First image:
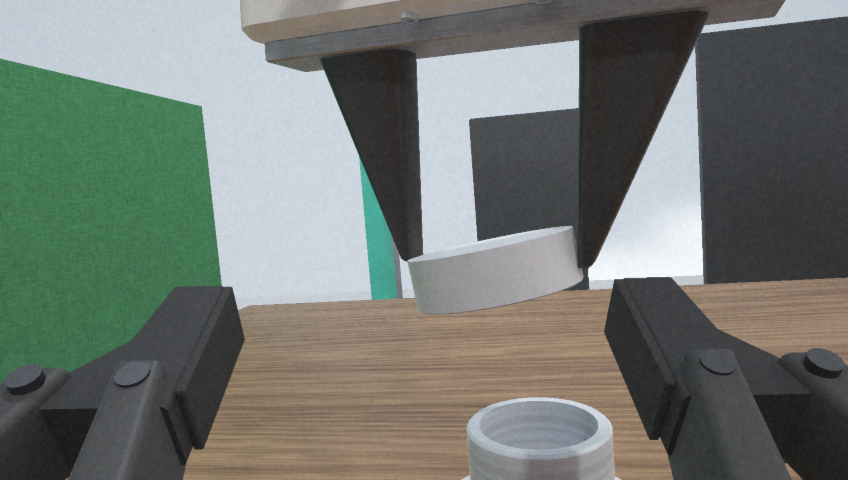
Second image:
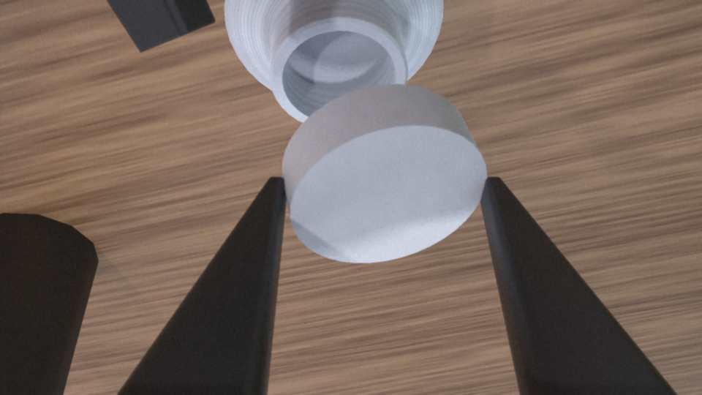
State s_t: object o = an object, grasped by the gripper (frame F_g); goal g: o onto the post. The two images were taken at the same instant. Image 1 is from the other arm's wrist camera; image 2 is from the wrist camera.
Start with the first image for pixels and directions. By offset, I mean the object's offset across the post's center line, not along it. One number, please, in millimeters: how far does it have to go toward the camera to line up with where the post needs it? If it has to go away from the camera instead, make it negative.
-3.1 mm
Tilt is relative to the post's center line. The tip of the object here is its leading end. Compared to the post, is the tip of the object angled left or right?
Right.
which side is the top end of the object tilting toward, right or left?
left
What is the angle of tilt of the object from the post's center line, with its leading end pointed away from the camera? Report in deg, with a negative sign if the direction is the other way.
-2
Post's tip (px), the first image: [537, 422]
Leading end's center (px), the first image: [499, 292]
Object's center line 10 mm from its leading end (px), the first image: [491, 257]
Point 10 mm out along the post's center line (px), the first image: [535, 388]
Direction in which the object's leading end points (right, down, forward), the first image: [0.21, 0.98, 0.03]
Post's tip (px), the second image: [339, 80]
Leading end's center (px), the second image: [375, 159]
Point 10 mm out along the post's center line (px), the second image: [340, 102]
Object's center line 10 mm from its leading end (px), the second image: [385, 189]
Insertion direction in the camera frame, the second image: [-0.06, -0.74, 0.67]
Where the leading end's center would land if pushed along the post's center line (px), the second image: [364, 65]
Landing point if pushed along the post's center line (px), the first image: [508, 427]
